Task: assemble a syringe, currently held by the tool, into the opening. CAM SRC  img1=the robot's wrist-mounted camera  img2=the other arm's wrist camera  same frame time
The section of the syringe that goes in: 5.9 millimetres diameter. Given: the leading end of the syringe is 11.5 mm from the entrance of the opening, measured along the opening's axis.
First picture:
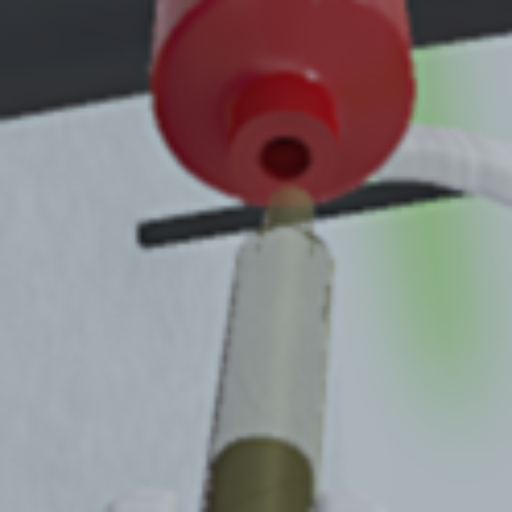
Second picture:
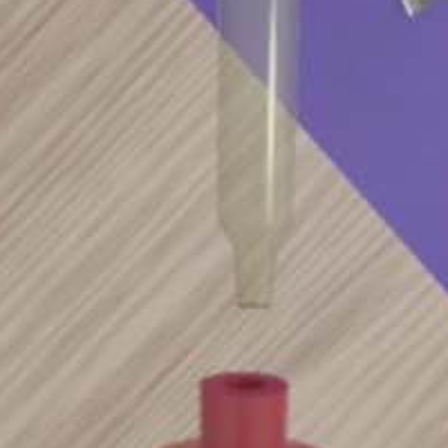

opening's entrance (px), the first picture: (284,158)
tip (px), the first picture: (290,205)
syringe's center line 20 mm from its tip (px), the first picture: (279,316)
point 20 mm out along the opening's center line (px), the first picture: (288,258)
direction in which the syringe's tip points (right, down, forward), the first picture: [0.09, -0.61, 0.79]
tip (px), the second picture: (253,306)
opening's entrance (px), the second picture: (244,383)
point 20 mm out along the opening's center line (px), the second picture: (246,243)
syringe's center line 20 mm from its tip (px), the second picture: (256,157)
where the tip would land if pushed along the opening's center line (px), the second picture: (252,385)
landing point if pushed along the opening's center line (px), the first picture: (288,150)
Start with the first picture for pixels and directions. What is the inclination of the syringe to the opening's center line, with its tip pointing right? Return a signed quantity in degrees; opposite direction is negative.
4
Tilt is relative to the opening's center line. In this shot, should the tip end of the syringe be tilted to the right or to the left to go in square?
It should be tilted to the left.
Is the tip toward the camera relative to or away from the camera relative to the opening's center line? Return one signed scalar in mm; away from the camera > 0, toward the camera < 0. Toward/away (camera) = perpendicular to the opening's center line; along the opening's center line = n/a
-1.1
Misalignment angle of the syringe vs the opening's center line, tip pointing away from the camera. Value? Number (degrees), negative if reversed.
0
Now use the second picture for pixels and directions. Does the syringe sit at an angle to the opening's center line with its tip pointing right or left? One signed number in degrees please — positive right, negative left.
0
